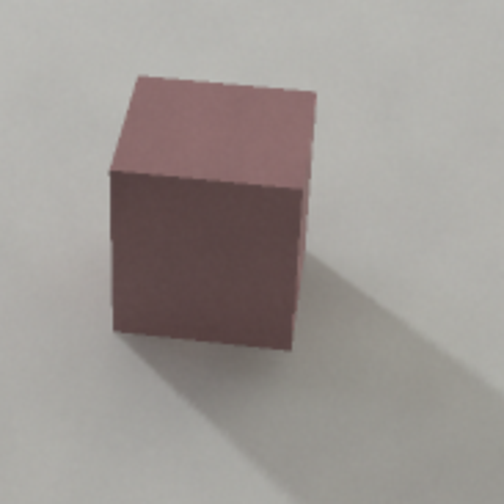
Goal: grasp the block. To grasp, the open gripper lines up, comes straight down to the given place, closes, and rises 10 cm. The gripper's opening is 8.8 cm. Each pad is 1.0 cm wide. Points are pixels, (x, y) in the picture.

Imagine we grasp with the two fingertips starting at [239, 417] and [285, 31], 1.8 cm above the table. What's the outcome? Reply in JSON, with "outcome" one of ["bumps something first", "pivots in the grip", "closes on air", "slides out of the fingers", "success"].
{"outcome": "success"}
